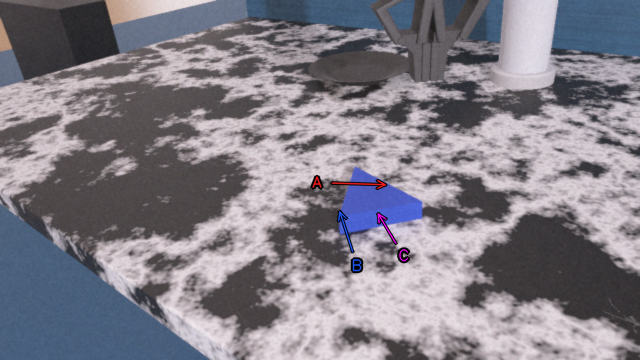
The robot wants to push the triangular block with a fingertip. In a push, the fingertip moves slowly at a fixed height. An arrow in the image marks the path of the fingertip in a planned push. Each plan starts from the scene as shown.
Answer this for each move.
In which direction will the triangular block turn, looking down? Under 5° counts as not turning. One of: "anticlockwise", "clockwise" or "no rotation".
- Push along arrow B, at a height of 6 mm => clockwise
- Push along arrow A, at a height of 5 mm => clockwise
